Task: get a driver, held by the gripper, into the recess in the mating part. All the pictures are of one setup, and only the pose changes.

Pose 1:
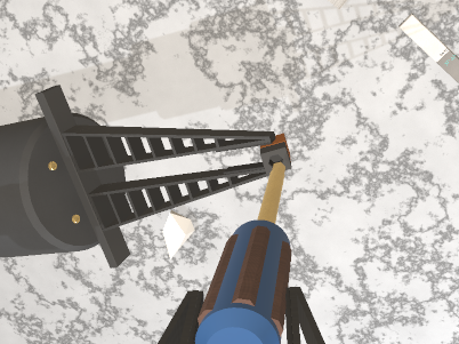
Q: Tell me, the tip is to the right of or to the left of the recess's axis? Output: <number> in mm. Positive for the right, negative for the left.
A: +1.2

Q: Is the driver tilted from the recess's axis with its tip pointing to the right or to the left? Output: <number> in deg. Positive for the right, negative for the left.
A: +5.1

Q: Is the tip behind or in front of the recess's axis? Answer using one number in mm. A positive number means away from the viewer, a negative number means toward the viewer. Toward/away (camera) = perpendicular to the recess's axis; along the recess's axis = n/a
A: 0.0

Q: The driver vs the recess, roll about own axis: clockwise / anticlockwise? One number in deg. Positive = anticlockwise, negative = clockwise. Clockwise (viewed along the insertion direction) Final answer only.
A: -1.1

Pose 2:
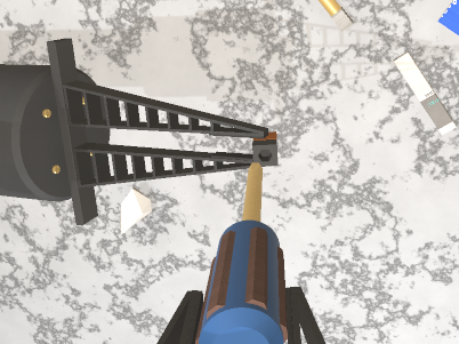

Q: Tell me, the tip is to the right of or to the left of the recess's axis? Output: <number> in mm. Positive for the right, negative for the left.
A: -4.4

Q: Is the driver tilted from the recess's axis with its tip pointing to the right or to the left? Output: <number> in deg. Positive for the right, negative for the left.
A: +0.2

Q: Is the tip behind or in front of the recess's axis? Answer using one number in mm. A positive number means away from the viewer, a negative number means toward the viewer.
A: -1.7

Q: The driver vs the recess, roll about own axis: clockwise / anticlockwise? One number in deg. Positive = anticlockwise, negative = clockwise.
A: -1.9

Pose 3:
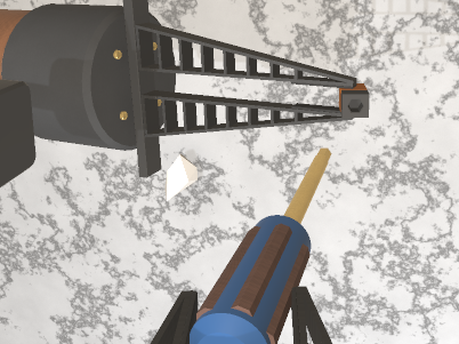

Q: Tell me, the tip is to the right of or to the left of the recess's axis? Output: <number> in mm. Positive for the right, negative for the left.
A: -19.2

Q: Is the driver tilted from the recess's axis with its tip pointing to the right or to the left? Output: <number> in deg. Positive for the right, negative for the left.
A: +12.0

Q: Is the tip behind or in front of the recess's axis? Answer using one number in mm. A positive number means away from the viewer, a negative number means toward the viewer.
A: +15.7

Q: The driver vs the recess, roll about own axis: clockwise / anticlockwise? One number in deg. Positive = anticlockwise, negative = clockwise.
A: +4.5

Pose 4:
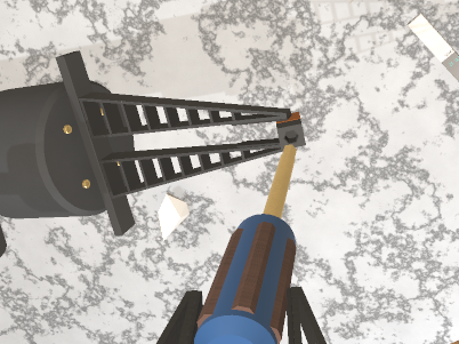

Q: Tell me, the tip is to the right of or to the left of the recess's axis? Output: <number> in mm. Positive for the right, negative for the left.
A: -1.5

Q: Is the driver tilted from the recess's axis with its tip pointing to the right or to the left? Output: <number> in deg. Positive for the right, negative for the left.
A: +7.8

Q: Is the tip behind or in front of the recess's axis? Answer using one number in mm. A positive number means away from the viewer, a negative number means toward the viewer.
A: +0.2

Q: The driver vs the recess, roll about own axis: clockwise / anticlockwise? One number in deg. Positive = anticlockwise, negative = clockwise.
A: +0.3

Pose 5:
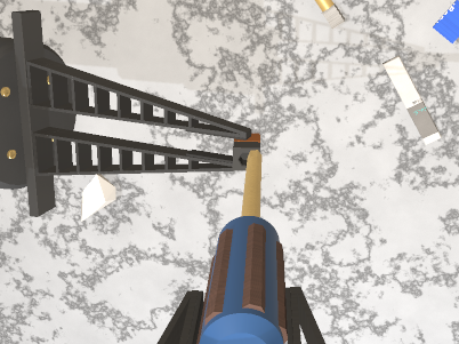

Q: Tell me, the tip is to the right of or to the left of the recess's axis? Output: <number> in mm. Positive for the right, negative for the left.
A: +3.9

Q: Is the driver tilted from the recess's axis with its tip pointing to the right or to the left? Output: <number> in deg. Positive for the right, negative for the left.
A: +1.4

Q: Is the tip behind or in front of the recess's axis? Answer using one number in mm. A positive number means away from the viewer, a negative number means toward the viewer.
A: -2.1

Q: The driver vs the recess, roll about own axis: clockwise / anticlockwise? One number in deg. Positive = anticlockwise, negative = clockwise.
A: +7.2

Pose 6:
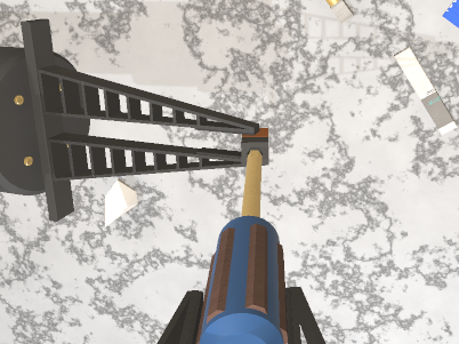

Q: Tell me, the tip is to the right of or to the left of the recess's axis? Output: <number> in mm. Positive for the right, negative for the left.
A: 0.0

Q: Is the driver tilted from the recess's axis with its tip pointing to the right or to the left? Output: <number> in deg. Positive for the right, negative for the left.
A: 0.0

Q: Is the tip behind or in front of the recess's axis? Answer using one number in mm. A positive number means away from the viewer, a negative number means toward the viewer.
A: 0.0

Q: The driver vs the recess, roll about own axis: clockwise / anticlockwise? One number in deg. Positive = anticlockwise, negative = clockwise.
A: 0.0
